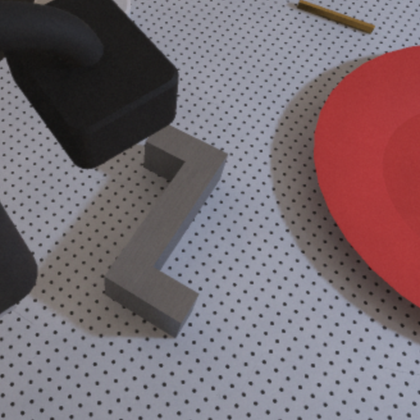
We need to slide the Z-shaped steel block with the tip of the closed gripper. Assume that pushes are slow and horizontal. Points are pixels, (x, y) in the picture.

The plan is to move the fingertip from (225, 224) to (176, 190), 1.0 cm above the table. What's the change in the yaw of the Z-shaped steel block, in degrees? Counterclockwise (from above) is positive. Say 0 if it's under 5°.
25
